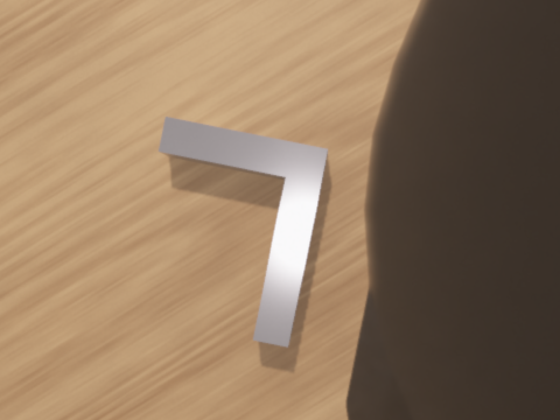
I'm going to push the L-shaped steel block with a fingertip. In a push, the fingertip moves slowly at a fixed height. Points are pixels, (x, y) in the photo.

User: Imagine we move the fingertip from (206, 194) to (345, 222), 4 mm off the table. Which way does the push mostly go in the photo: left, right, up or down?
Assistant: right

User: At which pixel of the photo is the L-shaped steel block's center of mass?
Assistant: (266, 207)

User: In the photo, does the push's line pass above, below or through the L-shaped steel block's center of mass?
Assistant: Through it

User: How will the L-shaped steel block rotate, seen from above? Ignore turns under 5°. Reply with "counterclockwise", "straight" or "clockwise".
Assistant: straight
